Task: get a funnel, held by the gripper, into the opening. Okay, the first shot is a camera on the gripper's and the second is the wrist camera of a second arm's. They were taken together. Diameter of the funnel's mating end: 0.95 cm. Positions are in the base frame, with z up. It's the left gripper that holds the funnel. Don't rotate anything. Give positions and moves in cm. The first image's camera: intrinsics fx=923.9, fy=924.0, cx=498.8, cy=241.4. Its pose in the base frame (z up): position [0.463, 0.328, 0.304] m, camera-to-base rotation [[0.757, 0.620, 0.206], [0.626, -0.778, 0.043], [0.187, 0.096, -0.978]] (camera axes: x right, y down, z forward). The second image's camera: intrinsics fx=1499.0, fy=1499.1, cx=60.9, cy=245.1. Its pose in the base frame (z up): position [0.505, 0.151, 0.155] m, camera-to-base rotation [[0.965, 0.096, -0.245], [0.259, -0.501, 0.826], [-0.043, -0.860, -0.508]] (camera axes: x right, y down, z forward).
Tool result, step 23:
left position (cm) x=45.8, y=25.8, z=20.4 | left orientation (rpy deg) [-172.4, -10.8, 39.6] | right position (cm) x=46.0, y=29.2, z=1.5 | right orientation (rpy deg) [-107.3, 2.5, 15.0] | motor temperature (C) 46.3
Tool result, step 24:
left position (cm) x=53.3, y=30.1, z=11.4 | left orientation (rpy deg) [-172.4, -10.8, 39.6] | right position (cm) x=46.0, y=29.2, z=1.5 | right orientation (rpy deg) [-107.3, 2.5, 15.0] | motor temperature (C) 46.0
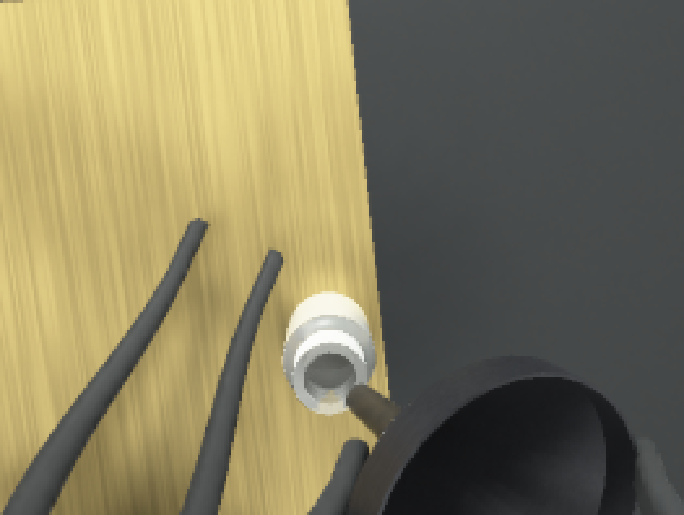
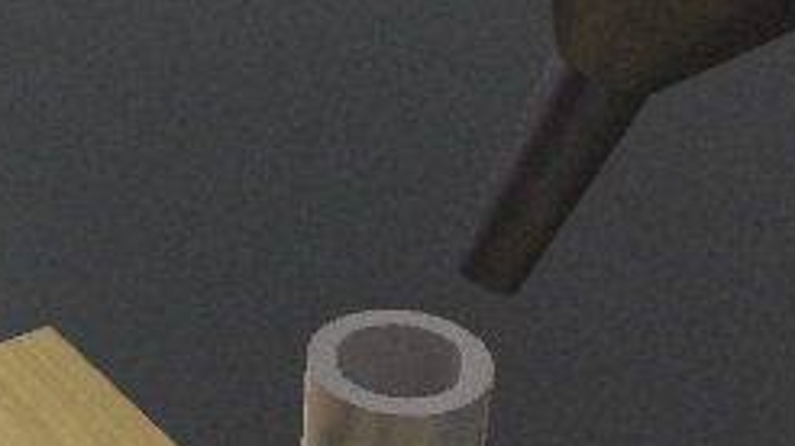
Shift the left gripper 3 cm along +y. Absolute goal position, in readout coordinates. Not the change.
x=53.3, y=33.1, z=11.4

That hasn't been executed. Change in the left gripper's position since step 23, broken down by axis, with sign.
x=7.5, y=4.3, z=-9.0
